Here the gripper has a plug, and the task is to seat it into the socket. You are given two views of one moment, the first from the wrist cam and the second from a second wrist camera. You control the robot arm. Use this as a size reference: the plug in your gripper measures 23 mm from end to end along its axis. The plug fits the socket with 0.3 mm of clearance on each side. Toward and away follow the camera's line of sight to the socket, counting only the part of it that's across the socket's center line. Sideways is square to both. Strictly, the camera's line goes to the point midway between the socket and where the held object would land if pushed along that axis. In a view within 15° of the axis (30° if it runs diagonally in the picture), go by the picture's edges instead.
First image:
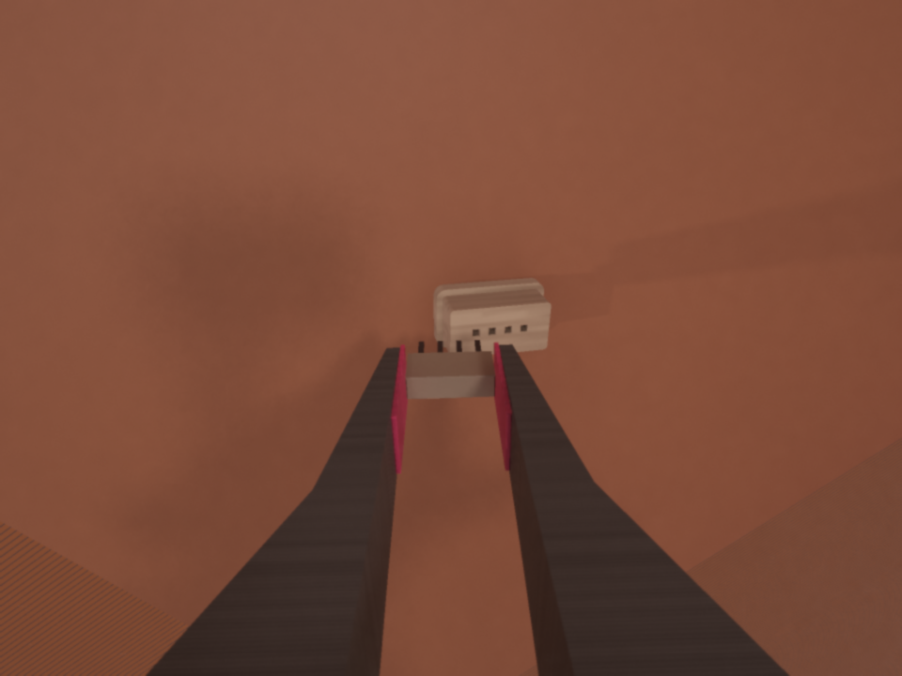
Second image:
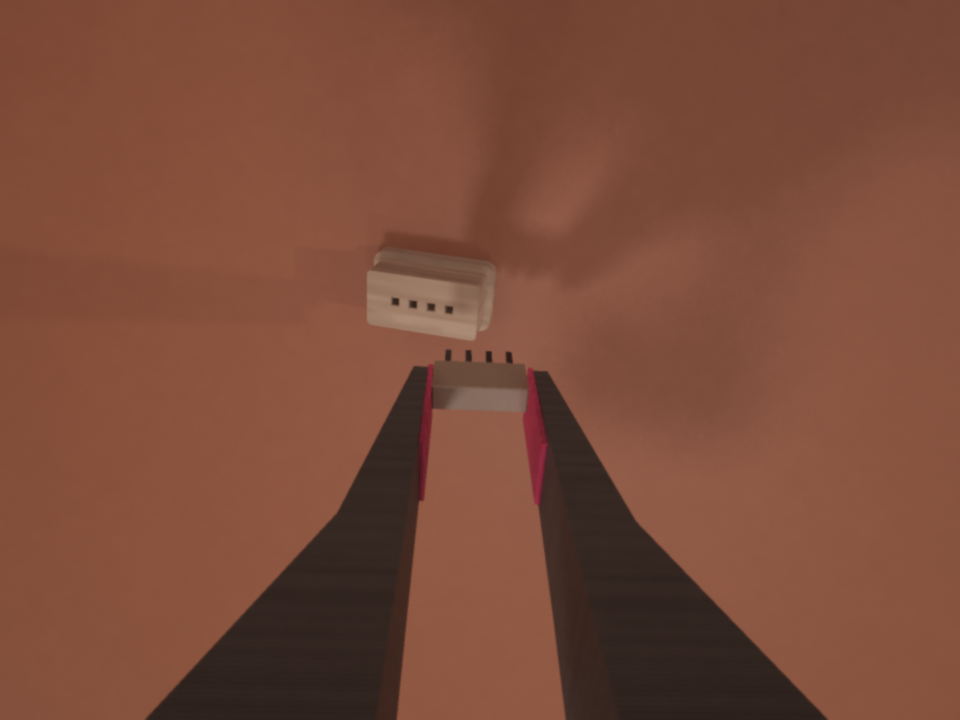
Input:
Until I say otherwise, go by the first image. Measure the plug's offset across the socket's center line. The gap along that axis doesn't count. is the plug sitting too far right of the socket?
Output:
no
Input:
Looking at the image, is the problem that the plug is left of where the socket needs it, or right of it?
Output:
It's left of it.
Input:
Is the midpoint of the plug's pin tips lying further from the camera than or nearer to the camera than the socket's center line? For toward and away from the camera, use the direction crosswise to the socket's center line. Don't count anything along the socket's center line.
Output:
nearer
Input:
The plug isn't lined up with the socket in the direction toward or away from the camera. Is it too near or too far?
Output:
Too near
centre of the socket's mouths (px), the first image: x=500, y=330
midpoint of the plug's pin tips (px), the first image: x=449, y=343
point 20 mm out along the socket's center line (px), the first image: x=522, y=363
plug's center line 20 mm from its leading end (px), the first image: x=450, y=382
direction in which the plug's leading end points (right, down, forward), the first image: [-0.02, -0.47, 0.88]
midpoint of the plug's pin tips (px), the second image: x=478, y=353
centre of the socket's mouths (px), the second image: x=421, y=306
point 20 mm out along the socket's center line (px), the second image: x=399, y=336
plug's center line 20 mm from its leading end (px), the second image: x=479, y=393
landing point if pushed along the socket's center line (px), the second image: x=487, y=332
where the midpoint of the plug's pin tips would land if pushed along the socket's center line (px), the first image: x=439, y=322
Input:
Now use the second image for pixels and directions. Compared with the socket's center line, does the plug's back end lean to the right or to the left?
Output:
right
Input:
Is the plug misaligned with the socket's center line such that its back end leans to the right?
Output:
yes
